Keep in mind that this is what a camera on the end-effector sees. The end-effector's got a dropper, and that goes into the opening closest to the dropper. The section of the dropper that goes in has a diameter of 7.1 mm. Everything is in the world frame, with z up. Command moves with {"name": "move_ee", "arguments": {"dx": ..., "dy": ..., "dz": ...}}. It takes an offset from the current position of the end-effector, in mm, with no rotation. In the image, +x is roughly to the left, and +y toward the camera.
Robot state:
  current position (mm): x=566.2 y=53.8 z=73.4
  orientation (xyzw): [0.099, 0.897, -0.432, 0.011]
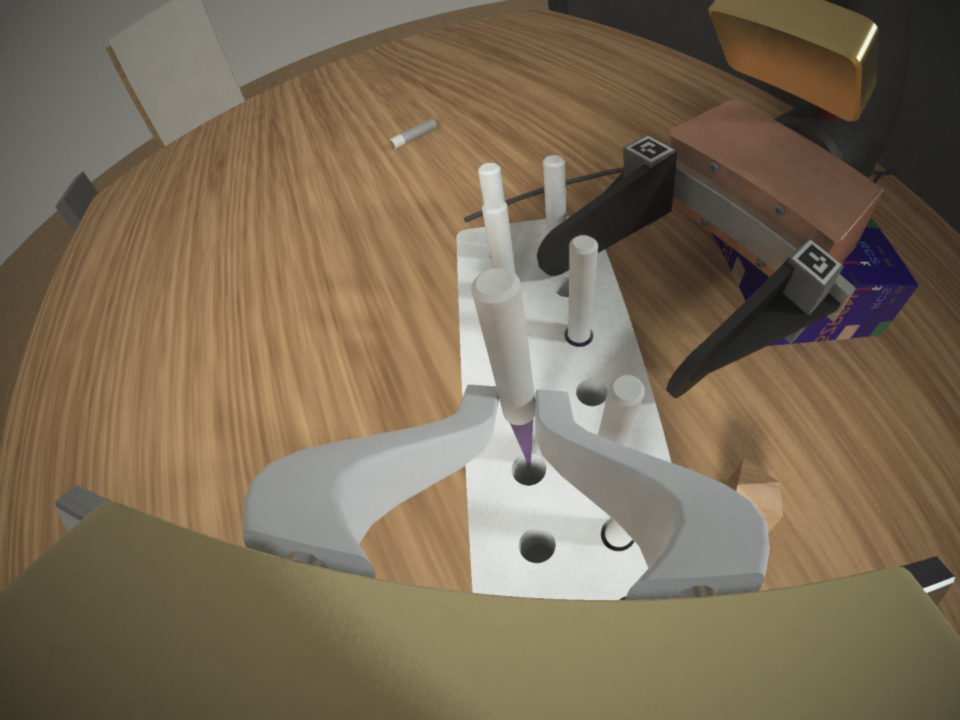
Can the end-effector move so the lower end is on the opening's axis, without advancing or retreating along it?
{"name": "move_ee", "arguments": {"dx": 0.3, "dy": 2.7, "dz": 0.0}}
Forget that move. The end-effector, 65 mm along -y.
{"name": "move_ee", "arguments": {"dx": 0.0, "dy": -65.0, "dz": 0.0}}
